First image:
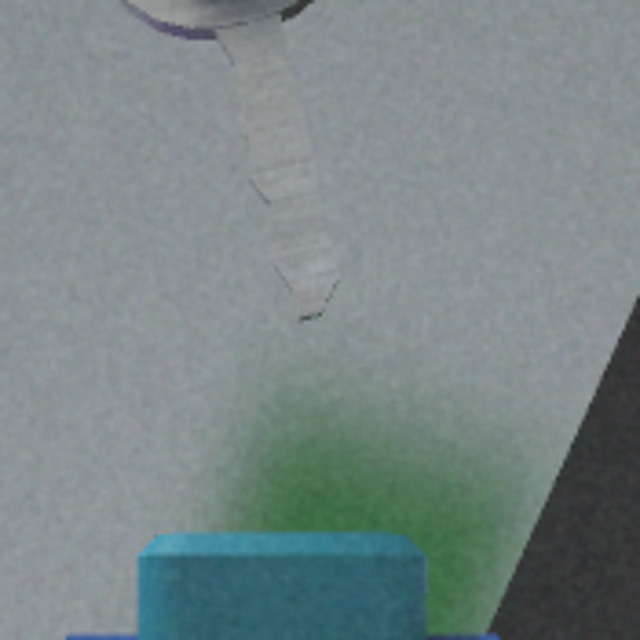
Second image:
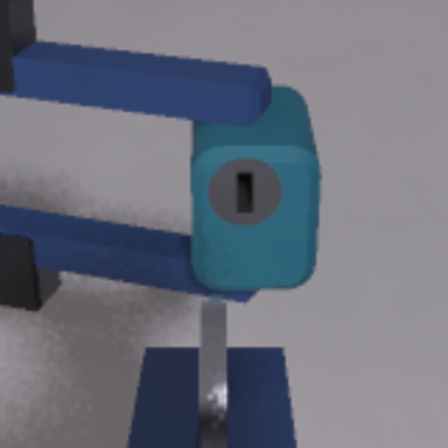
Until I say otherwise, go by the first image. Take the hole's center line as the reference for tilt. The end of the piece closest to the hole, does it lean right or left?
It leans right.
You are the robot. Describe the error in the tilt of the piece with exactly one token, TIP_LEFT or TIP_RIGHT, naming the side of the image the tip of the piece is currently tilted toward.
TIP_RIGHT
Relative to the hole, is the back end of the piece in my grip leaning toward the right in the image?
No
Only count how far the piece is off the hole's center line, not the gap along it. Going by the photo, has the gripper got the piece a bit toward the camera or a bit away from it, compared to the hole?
A bit toward the camera, 5.6 mm.
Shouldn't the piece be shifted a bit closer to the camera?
No
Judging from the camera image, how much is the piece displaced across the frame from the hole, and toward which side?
9.5 mm toward the right
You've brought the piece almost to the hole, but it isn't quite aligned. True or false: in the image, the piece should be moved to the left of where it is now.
True
